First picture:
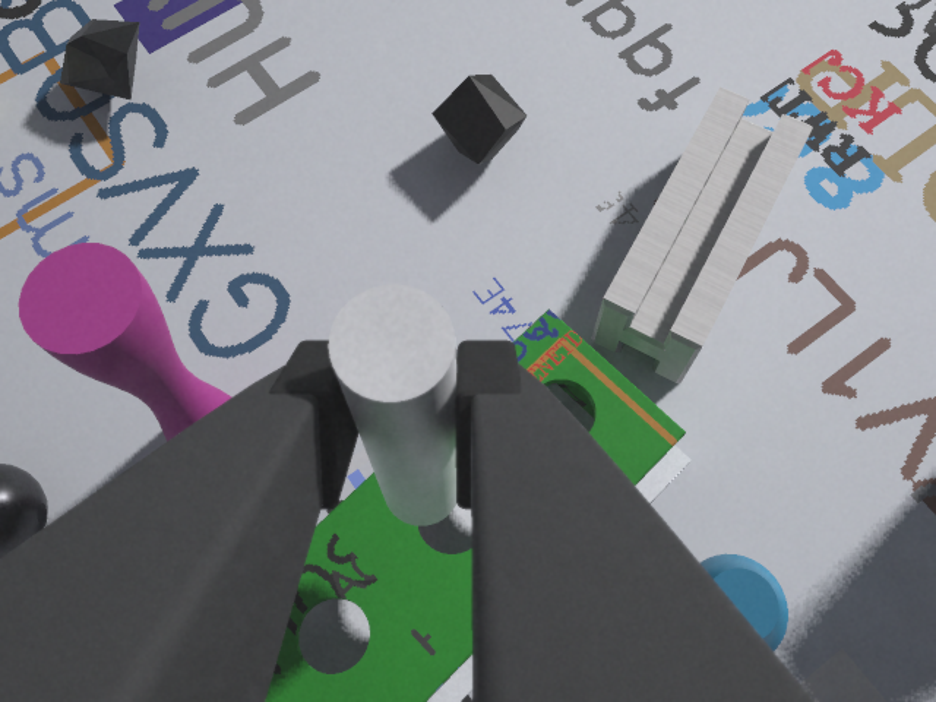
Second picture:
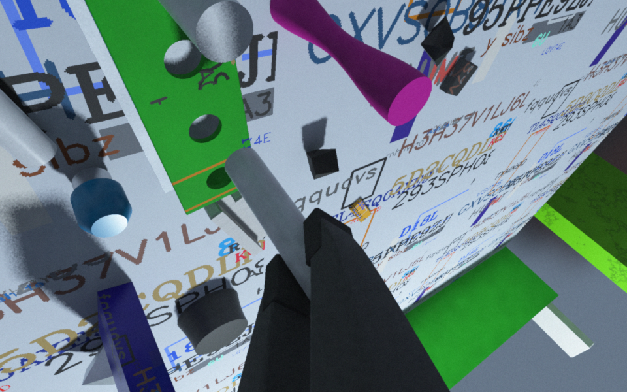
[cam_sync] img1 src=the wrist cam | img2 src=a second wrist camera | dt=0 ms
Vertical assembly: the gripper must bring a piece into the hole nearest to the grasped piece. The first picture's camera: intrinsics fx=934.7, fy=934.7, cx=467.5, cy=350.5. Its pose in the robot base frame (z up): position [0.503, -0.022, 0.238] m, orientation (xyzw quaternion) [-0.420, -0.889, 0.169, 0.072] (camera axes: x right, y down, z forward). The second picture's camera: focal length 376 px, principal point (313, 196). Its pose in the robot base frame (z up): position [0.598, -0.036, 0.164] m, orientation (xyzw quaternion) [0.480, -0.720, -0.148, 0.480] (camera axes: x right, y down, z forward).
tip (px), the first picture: (421, 487)
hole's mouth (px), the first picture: (452, 518)
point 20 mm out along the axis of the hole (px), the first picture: (449, 499)
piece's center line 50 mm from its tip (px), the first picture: (405, 408)
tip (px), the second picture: (241, 161)
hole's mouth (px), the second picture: (205, 129)
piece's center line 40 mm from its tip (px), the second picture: (291, 233)
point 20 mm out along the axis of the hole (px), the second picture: (224, 156)
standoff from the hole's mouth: 29 mm
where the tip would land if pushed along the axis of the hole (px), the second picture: (211, 120)
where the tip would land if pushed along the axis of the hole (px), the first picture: (429, 517)

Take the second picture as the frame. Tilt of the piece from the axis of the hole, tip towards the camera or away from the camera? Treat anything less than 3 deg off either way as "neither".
neither

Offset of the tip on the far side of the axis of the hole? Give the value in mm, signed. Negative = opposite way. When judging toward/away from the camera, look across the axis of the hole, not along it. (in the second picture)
-2

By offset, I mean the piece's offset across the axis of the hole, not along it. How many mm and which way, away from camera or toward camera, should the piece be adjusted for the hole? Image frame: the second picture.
2 mm away from the camera.

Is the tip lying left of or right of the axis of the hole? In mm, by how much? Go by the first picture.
left, 5 mm

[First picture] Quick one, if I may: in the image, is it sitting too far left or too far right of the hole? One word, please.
left
